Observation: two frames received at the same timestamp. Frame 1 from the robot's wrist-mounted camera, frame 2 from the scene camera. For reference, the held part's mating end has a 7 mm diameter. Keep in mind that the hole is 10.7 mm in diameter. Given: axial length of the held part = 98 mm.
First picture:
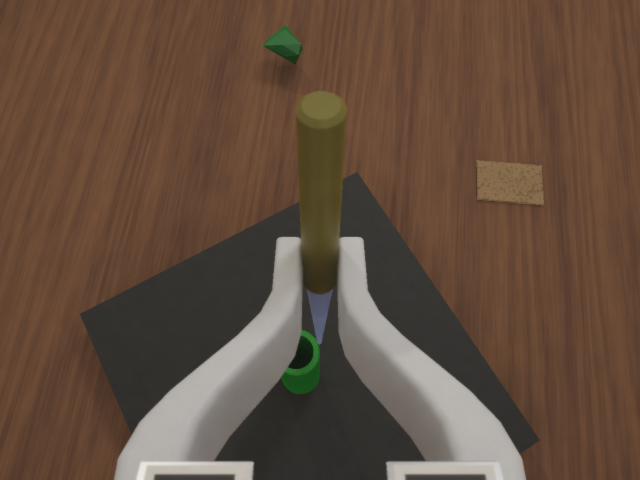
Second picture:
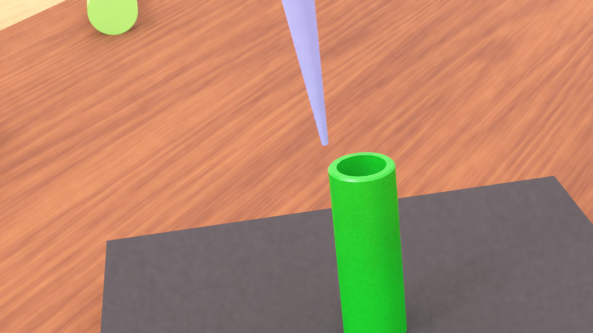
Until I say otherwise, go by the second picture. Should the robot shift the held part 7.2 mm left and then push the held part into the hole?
No. That move goes the wrong way. Swing the held part's rear end 4.0° right and 9.0° away from the camera, pivoting on its tip. Shift the held part 7.2 mm right. Then push it straight in.
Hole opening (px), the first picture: (296, 351)
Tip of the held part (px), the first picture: (319, 342)
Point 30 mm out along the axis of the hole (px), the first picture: (292, 328)
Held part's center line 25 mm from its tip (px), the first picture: (319, 305)
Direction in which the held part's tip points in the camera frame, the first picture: [0.00, 0.54, 0.84]
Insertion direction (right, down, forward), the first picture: [0.00, 0.38, 0.92]
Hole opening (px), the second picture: (361, 165)
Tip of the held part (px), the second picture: (325, 143)
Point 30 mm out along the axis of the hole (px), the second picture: (350, 31)
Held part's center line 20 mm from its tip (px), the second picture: (309, 61)
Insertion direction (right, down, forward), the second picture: [0.10, 0.90, 0.42]
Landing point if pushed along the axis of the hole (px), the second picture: (327, 166)
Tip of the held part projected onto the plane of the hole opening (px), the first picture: (319, 345)
